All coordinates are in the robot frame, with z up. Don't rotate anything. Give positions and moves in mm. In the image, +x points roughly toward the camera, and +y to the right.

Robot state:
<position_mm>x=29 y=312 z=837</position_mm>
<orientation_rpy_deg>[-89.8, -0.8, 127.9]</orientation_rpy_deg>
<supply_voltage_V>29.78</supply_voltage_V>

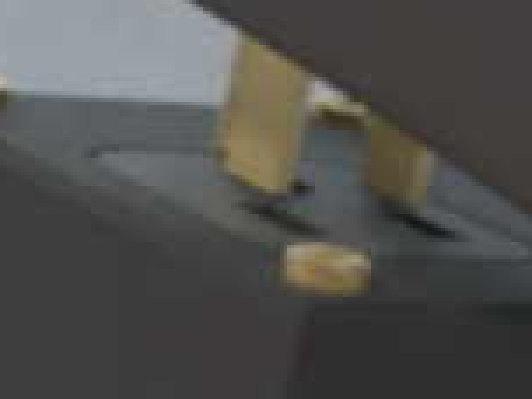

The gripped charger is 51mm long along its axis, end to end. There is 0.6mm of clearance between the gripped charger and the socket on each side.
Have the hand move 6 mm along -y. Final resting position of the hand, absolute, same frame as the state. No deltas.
x=29 y=306 z=837
